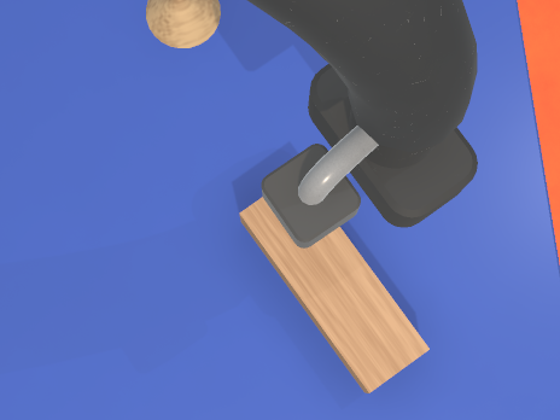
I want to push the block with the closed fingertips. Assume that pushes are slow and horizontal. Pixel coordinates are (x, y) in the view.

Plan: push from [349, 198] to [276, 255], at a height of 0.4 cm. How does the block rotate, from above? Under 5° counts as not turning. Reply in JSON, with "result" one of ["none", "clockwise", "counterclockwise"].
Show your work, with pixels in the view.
In the view, it goes mostly left.
The center of mass is at [332, 283].
The push's line passes above the center of mass.
Pushing left, above the center of mass, turns it counterclockwise.
Answer: {"result": "counterclockwise"}
